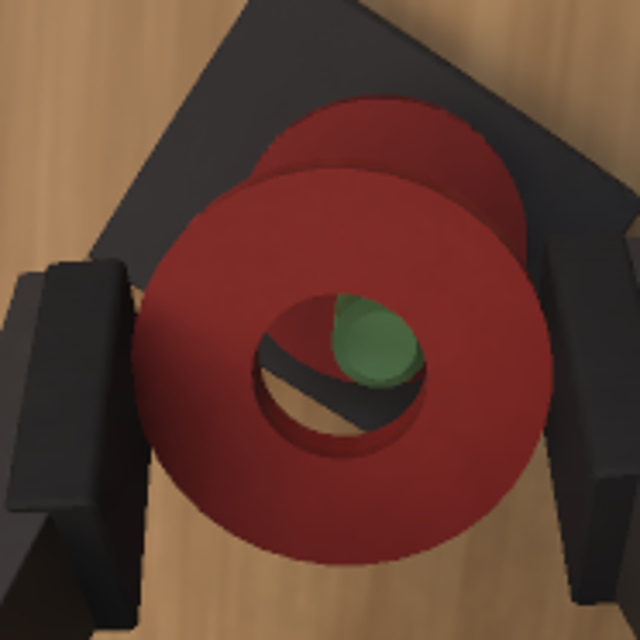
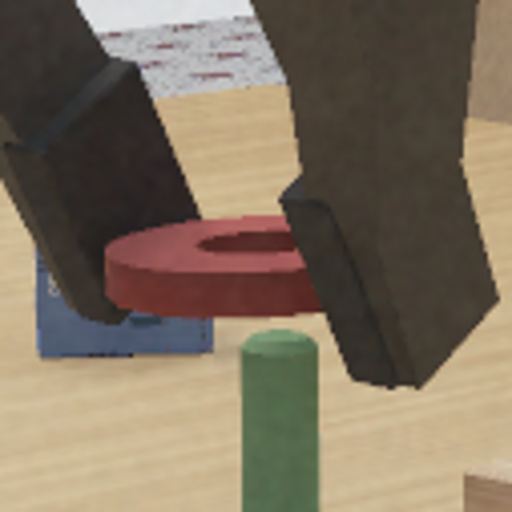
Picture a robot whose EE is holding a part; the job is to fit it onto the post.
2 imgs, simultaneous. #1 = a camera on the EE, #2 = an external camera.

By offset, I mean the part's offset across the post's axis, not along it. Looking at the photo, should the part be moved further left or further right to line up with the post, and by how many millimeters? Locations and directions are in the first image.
Further right, 3.8 mm

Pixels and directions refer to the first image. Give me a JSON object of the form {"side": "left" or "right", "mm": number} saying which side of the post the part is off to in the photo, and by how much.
{"side": "left", "mm": 3.8}

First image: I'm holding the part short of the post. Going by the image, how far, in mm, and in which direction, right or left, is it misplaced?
3.8 mm, left

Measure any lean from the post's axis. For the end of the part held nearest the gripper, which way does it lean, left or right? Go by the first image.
left
